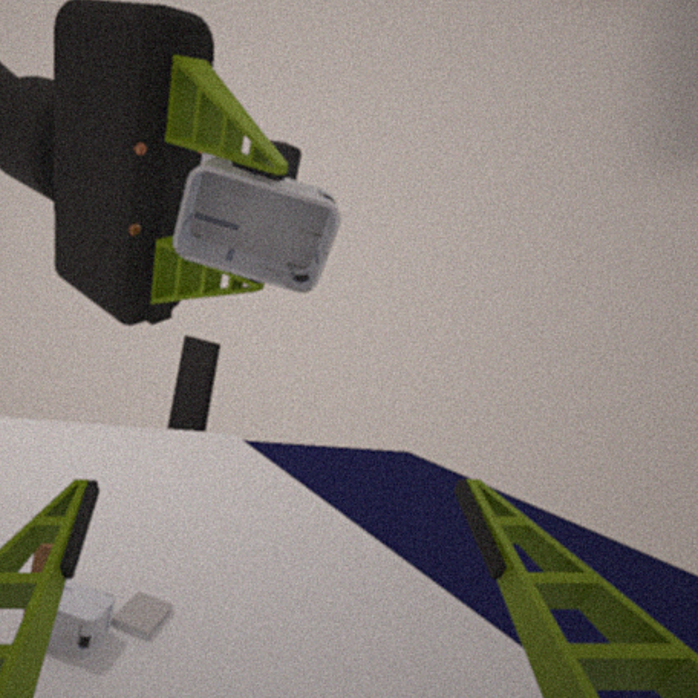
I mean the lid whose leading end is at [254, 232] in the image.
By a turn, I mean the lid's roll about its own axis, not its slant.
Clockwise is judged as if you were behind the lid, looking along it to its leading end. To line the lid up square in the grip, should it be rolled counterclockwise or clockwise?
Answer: clockwise

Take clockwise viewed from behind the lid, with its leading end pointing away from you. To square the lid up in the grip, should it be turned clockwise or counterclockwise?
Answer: clockwise
